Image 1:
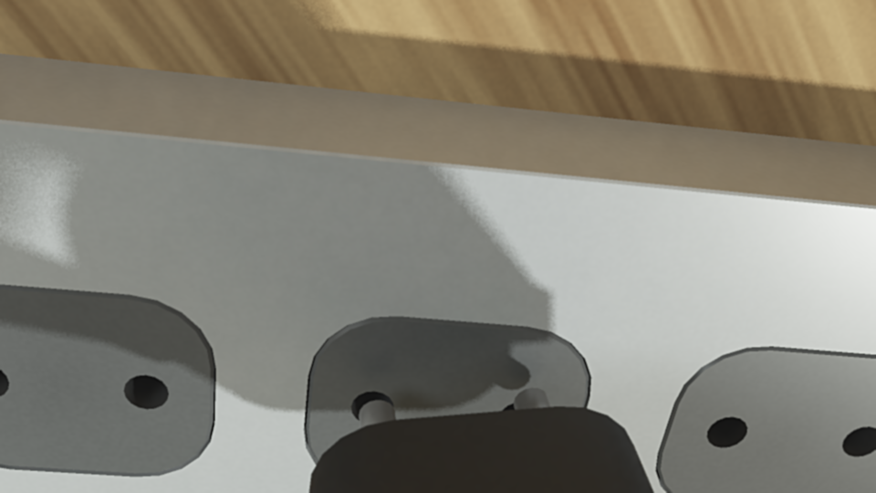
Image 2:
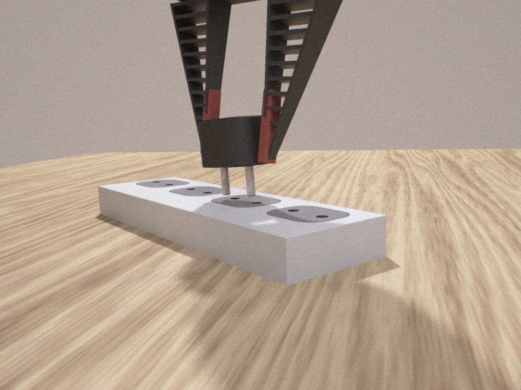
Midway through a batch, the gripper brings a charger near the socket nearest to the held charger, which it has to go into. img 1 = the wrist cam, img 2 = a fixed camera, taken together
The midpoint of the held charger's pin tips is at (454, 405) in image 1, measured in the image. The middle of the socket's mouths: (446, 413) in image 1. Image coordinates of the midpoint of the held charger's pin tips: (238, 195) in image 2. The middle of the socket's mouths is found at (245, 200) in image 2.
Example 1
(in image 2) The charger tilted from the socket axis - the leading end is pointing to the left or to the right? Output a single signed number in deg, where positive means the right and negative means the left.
2
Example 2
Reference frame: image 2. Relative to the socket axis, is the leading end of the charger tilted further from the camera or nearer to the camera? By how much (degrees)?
3° nearer
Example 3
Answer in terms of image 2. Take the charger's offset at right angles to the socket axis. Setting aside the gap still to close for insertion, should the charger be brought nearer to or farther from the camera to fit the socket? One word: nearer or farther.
farther
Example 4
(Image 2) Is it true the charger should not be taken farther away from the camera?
No
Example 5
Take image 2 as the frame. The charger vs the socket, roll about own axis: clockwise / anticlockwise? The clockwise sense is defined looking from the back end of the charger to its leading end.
Anticlockwise
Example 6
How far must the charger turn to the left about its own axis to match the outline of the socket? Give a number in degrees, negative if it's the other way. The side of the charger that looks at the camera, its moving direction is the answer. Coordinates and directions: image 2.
8
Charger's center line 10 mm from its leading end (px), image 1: (466, 462)
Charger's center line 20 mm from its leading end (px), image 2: (235, 156)
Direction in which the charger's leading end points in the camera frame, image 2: [0.08, 0.99, 0.11]
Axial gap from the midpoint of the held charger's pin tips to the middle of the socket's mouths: 3.3 mm
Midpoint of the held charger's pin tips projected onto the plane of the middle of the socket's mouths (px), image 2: (238, 201)
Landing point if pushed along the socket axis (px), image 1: (452, 388)
